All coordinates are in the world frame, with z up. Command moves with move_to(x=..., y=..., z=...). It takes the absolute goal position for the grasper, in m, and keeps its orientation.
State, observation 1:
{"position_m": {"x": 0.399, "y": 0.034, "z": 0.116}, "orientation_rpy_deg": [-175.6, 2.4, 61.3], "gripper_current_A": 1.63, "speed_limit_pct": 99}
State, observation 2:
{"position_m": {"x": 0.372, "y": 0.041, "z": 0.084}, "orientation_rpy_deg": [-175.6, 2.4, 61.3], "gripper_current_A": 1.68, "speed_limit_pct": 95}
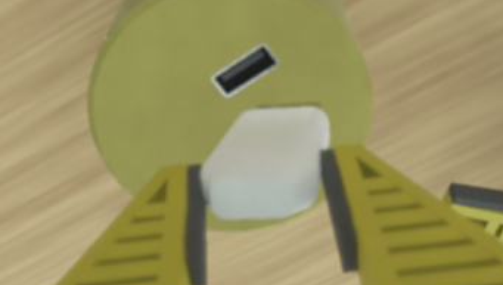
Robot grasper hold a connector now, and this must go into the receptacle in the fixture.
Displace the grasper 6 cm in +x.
move_to(x=0.432, y=0.041, z=0.084)
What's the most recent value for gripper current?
1.68 A
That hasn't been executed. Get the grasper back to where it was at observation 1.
move_to(x=0.399, y=0.034, z=0.116)
